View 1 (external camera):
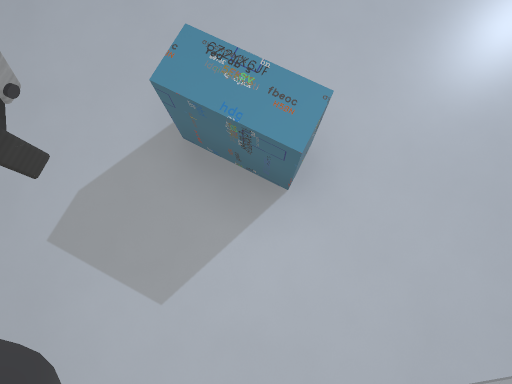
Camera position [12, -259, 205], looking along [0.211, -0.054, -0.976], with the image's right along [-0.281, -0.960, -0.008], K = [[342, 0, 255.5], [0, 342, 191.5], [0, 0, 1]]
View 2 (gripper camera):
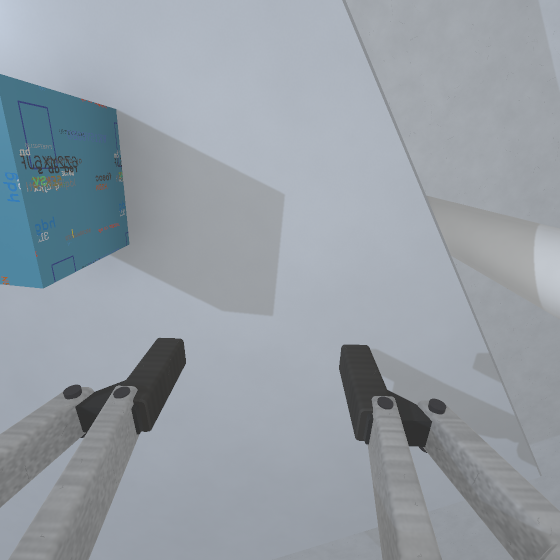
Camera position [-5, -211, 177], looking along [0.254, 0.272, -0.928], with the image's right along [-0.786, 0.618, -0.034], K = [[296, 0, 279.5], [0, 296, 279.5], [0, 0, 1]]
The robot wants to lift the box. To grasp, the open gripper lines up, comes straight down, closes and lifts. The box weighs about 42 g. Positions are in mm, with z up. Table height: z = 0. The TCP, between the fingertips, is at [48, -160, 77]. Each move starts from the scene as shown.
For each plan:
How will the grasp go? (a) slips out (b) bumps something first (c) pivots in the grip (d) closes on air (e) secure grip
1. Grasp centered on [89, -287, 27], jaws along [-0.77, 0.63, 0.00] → e
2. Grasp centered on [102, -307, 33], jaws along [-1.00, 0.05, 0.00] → b
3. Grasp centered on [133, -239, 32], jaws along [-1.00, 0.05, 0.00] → b
